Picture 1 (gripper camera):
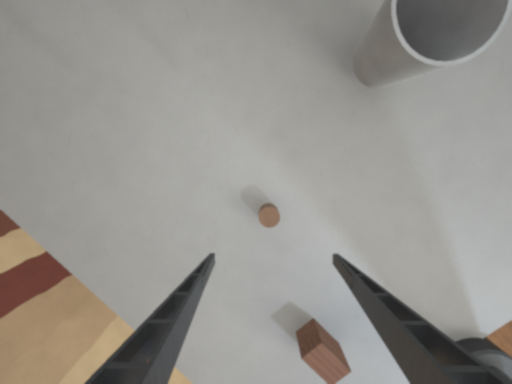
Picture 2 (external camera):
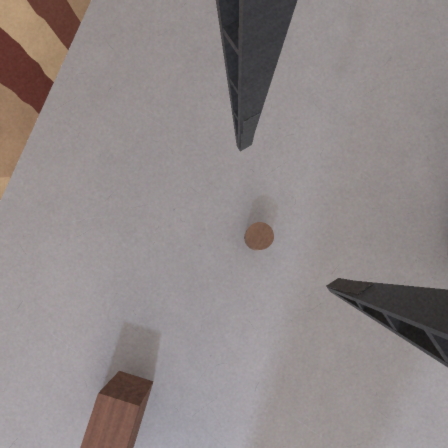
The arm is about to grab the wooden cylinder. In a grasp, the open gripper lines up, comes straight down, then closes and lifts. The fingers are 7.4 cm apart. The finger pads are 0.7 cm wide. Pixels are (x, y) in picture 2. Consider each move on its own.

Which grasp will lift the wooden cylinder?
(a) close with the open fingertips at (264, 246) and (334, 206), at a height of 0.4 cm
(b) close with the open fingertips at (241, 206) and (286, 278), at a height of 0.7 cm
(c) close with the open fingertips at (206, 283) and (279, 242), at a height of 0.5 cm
(b)

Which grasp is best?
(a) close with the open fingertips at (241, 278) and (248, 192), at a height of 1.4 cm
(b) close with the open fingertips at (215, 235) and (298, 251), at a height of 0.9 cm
(b)

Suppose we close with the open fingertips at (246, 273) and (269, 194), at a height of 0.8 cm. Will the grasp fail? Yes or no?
No
